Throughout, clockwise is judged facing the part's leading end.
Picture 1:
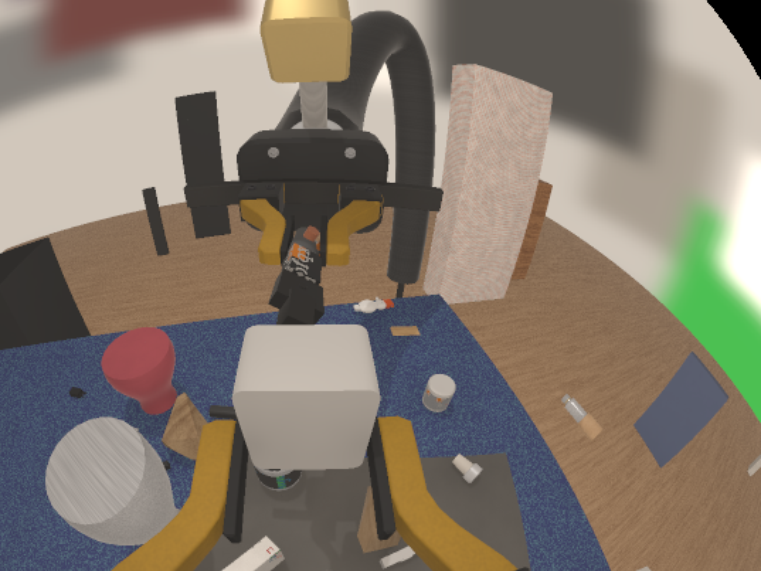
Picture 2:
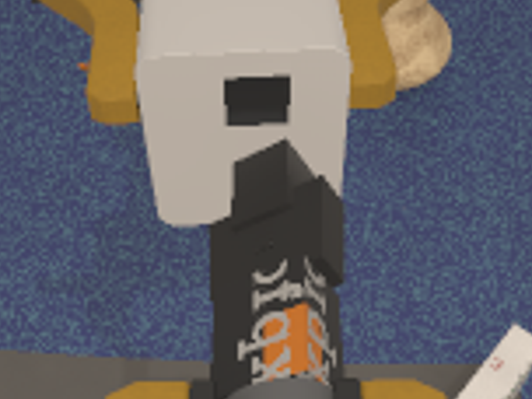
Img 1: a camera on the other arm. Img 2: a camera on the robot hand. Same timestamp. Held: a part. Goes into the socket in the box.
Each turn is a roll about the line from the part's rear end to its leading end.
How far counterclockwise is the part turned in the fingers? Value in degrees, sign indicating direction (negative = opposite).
-31

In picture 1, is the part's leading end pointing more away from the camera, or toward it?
toward
